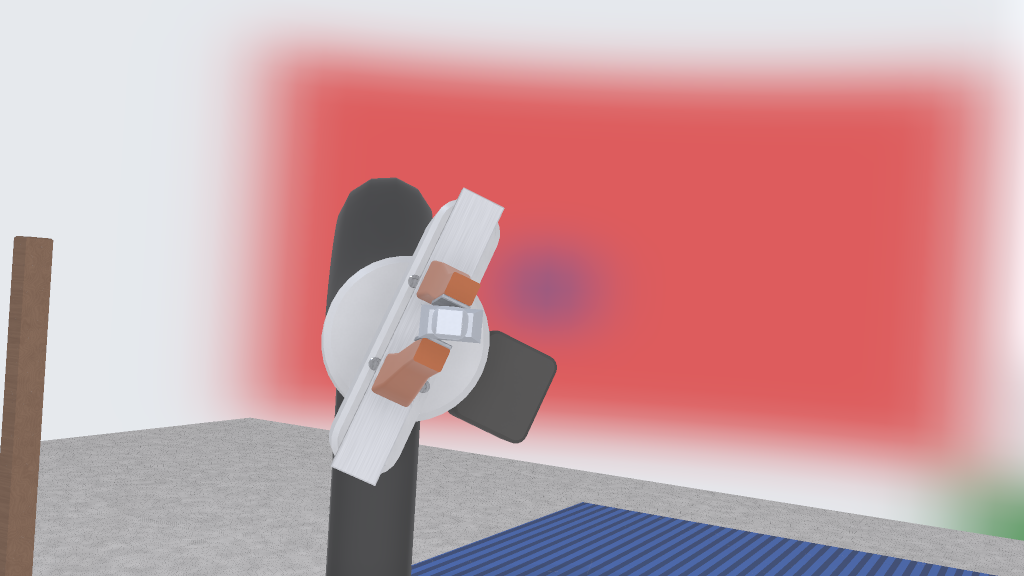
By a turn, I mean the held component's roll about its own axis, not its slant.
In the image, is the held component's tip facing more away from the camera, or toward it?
Toward
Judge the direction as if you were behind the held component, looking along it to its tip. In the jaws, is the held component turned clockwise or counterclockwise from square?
Clockwise
